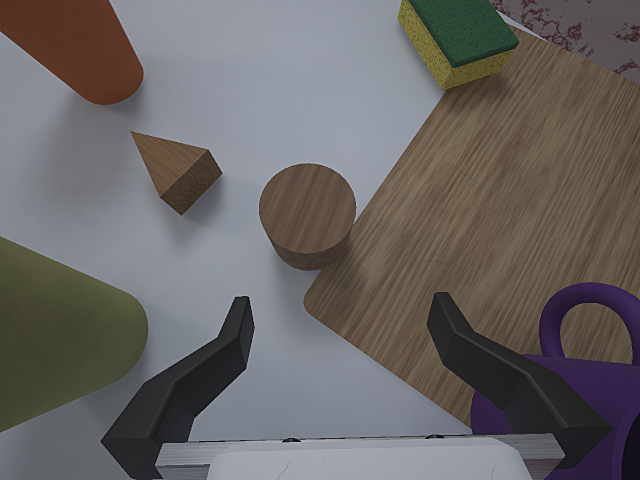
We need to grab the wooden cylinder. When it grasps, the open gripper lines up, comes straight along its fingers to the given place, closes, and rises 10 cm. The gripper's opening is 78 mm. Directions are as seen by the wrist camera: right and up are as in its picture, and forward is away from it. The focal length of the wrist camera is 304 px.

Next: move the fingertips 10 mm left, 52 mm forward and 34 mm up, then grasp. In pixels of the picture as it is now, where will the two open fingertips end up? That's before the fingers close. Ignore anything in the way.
(255, 236) and (383, 233)

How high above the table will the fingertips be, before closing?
27 mm

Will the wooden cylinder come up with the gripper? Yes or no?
Yes

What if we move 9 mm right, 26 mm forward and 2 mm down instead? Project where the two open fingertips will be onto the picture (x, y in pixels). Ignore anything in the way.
(281, 305) and (430, 302)

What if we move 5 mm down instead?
(252, 325) and (430, 321)

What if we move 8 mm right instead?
(269, 313) and (447, 309)

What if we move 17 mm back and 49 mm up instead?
(242, 194) and (445, 191)

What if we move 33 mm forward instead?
(265, 298) and (408, 295)

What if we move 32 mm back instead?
(230, 336) and (464, 331)

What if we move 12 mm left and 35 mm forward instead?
(244, 297) and (385, 295)

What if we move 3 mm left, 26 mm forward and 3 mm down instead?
(256, 307) and (405, 304)
